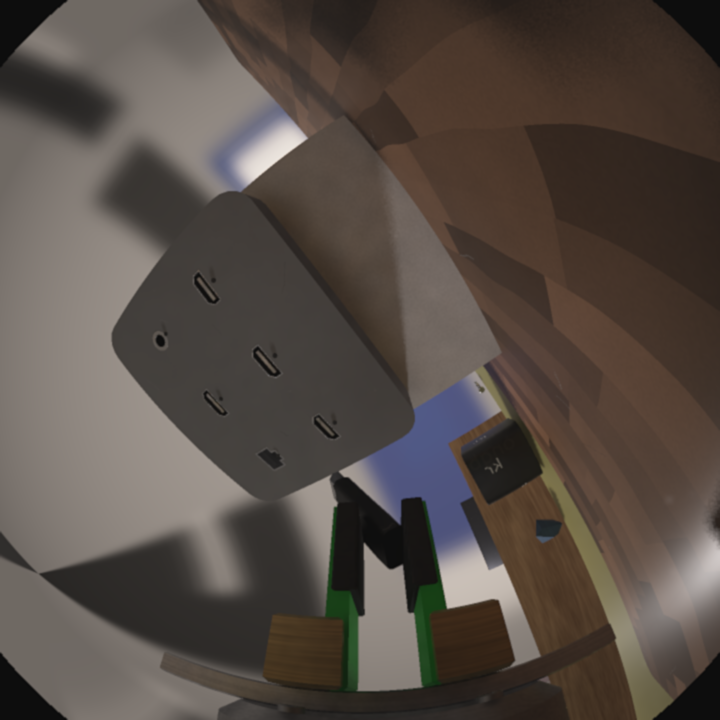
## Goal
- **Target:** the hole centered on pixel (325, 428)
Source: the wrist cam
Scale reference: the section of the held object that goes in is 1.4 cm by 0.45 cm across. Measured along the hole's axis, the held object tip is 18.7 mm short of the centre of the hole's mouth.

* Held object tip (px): (336, 486)
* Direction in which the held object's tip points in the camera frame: [-0.44, -0.05, 0.90]
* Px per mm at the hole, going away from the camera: 1.8
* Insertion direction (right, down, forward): [0.00, -0.39, 0.92]
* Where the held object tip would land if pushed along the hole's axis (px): (338, 457)
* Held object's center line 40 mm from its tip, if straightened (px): (329, 572)
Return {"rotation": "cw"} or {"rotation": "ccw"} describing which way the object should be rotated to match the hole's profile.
{"rotation": "ccw"}
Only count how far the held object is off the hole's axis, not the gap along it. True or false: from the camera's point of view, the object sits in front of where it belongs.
False
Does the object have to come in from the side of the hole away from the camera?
Yes
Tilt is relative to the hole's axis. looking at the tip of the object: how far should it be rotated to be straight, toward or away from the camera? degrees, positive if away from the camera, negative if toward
-24°
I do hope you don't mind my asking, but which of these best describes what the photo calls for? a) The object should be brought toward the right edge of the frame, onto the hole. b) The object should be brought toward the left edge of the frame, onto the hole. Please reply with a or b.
b
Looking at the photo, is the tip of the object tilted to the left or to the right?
To the left.
